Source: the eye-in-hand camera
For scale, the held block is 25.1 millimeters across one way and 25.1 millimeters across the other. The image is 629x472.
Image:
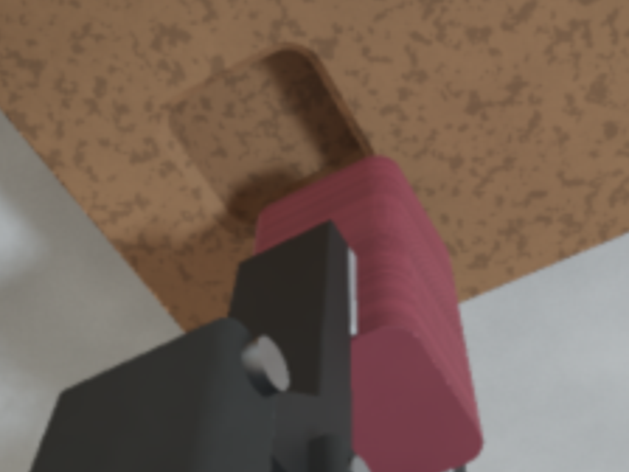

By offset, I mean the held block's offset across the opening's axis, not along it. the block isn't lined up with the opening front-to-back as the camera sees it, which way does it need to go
forward, toward the camera
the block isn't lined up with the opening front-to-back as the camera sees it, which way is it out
back, away from the camera
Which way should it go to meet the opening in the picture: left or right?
Left
